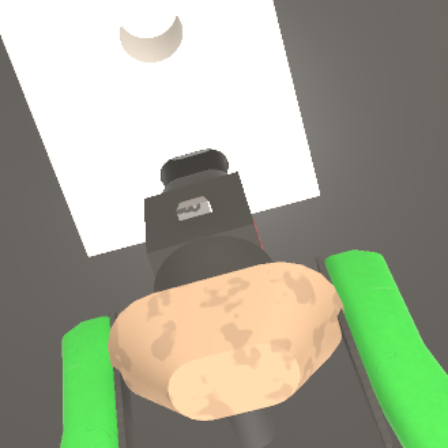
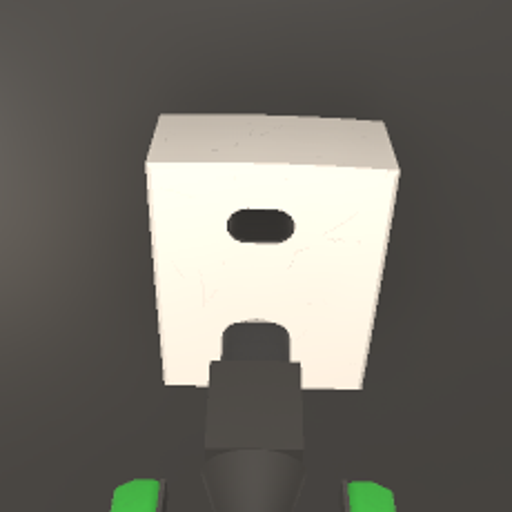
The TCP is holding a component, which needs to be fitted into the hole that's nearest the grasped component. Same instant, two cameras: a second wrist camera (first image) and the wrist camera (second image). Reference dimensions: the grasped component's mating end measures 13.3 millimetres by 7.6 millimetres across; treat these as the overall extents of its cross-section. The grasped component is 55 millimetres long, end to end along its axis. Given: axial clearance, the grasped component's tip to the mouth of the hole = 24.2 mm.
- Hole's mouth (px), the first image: [194, 170]
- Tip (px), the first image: [197, 191]
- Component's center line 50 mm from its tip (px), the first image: [228, 358]
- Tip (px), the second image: [256, 334]
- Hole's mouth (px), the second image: [260, 226]
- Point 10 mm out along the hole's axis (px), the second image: [260, 252]
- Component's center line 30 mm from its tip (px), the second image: [253, 464]
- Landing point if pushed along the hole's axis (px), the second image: [256, 263]
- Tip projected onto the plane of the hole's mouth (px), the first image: [184, 129]
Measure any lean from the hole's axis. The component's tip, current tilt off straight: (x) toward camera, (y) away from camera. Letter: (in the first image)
y
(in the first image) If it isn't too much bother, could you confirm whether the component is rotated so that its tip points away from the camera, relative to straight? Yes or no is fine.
Yes
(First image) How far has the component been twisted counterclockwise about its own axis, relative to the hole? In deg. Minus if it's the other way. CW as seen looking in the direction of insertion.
1
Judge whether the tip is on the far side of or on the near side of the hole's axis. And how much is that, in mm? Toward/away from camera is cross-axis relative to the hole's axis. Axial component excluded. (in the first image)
Near side, 9.9 mm
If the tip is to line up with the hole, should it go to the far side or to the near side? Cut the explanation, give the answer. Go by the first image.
Far side
